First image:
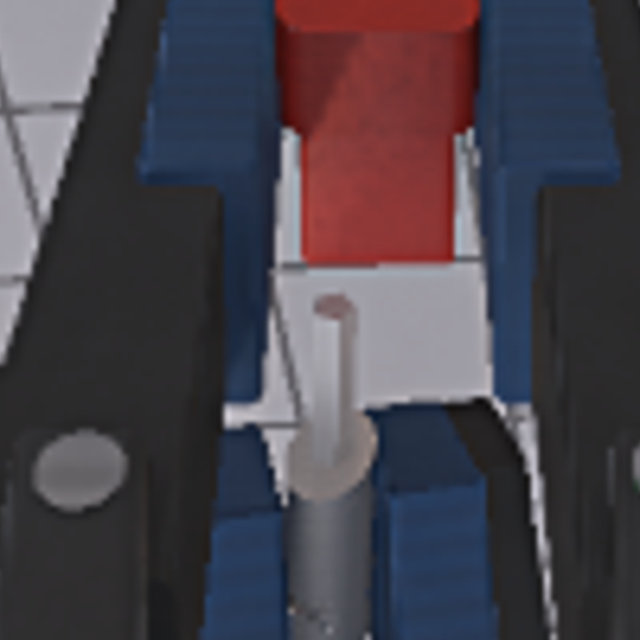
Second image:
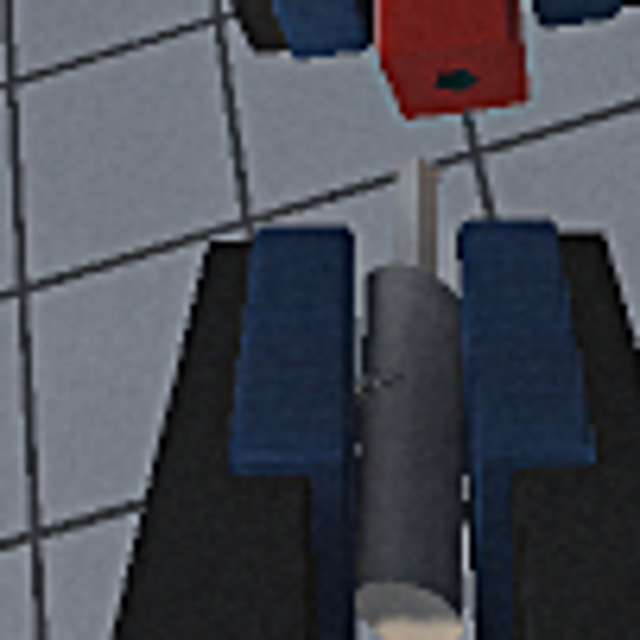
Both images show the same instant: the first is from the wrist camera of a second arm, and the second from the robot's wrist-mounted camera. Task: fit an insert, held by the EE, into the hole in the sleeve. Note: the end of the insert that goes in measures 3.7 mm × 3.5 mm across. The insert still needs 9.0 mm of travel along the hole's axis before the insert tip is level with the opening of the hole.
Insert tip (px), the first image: (333, 306)
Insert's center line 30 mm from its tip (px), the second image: (410, 504)
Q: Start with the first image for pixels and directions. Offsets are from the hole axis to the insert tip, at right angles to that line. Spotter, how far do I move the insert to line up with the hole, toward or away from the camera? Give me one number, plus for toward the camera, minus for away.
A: -1.7 mm
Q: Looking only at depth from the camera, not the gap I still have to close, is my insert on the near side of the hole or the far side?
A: It's on the near side.
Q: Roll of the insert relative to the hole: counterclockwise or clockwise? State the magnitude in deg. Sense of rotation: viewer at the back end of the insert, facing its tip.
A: Hard to tell from this view: somewhere between 11° clockwise and 31° counterclockwise. A closer look or another angle would help.
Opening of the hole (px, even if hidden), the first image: (379, 203)
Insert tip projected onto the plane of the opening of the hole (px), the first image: (332, 221)
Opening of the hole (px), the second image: (456, 80)
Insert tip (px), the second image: (416, 169)
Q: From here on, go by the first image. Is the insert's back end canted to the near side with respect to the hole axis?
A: Yes
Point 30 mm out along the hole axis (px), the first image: (380, 470)
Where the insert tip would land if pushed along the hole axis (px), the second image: (411, 76)
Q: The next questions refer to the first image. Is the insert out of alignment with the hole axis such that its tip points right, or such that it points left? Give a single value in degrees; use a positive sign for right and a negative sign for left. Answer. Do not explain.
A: 2
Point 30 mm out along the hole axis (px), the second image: (480, 421)
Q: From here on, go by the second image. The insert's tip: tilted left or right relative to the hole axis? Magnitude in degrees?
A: Right, 3°
